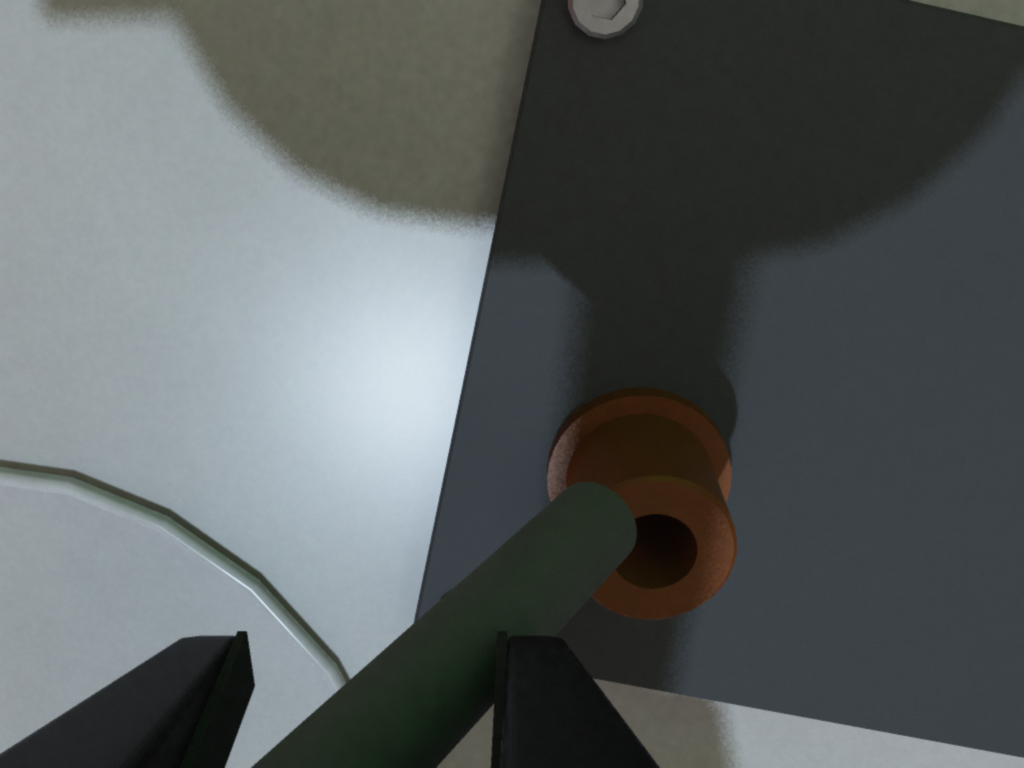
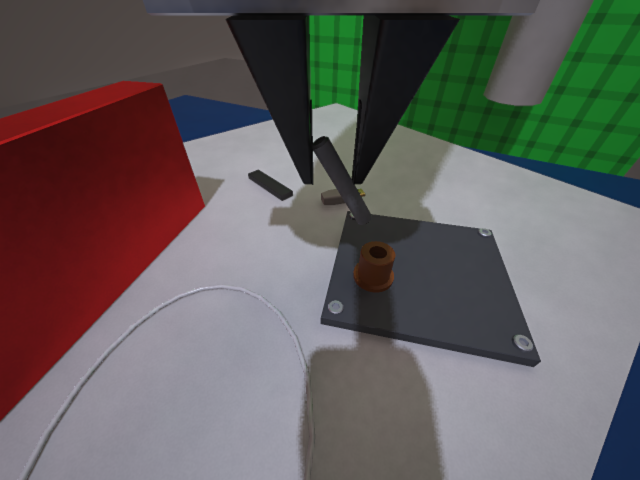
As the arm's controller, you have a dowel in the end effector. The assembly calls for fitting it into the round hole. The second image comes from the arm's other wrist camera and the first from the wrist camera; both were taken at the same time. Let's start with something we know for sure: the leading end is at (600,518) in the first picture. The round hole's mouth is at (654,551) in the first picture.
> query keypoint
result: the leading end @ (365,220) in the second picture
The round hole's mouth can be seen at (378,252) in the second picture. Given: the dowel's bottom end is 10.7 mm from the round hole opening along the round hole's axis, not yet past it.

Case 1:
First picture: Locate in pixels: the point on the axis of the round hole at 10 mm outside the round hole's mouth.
(667,614)
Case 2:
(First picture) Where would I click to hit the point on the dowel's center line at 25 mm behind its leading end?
(416,699)
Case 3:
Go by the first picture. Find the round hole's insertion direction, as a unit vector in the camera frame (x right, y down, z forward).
[0.02, -0.37, 0.93]
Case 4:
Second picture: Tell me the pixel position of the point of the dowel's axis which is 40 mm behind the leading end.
(321,145)
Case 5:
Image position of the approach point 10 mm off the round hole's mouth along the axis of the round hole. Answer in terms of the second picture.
(381,235)
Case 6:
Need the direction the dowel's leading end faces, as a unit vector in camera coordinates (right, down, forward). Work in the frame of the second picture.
[0.50, 0.63, 0.60]
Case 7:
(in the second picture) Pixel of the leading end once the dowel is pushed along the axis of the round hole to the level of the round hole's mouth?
(362,237)
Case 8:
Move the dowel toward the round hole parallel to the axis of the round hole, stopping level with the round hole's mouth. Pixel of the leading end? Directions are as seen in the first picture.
(593,459)
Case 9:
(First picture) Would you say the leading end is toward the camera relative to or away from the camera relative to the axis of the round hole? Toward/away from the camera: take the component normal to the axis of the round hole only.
Toward
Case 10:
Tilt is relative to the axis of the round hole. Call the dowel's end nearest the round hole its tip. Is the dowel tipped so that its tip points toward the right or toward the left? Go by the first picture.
Its tip points toward the right.
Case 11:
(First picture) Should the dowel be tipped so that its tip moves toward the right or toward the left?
Its tip should move toward the left.
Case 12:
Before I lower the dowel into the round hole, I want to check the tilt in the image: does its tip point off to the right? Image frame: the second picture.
Yes
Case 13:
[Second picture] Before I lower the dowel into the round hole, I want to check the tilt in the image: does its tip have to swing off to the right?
No
